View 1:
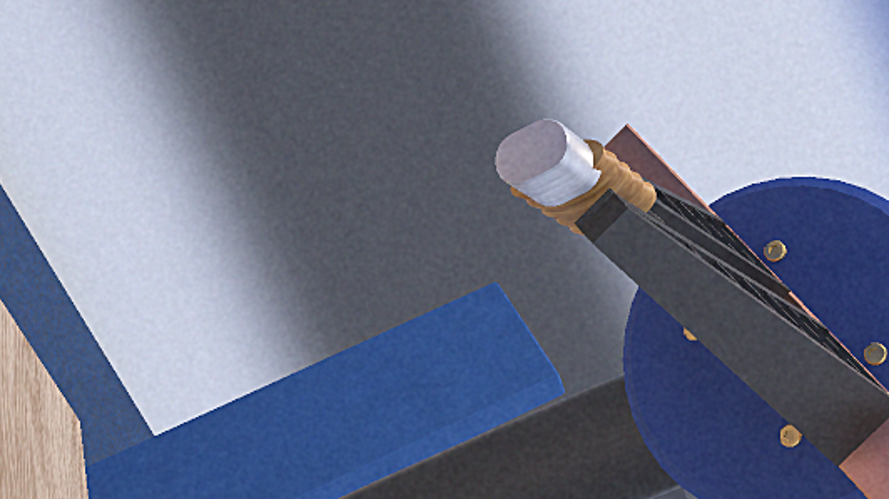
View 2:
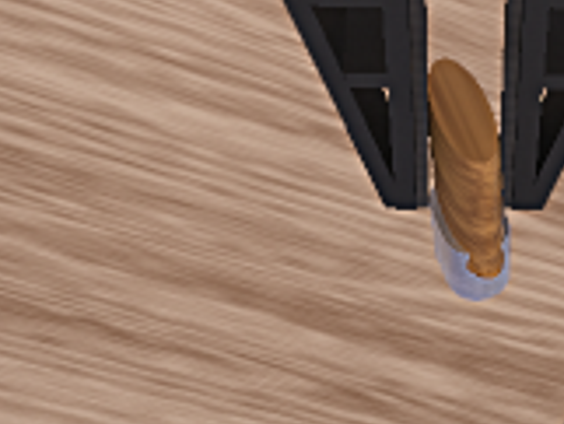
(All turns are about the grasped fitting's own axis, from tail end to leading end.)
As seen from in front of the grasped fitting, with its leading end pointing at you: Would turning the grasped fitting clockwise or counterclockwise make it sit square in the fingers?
Counterclockwise
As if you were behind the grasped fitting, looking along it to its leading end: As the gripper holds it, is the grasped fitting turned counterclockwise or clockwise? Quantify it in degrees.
Counterclockwise, 21 deg
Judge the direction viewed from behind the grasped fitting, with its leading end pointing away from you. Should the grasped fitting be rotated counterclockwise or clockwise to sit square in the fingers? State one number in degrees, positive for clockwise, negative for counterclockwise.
+21
